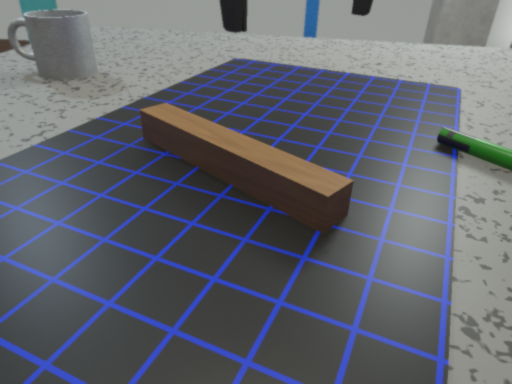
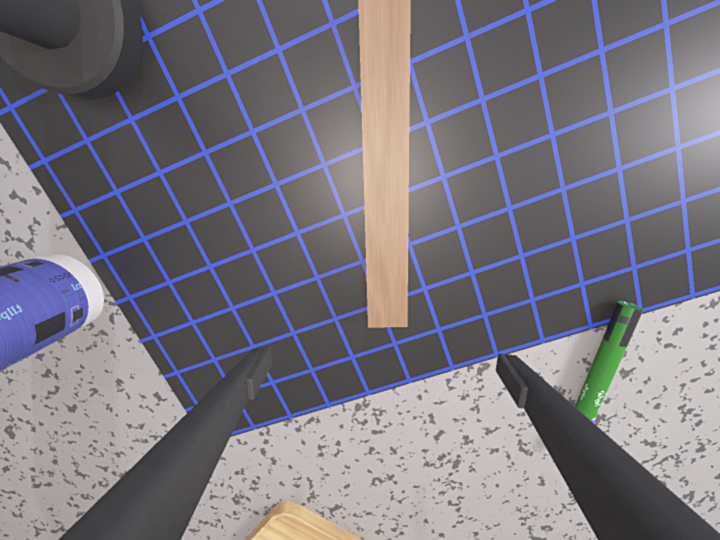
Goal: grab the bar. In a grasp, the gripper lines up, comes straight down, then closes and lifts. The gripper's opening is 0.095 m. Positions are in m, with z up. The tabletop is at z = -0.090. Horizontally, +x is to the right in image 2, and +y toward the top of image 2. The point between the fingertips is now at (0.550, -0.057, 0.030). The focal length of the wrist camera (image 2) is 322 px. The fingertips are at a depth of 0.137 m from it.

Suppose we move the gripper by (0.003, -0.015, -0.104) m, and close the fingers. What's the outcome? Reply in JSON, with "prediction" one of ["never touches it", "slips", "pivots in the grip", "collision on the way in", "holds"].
{"prediction": "holds"}

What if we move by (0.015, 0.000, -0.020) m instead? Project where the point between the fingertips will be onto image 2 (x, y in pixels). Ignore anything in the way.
(413, 336)

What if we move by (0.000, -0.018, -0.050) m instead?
(379, 337)
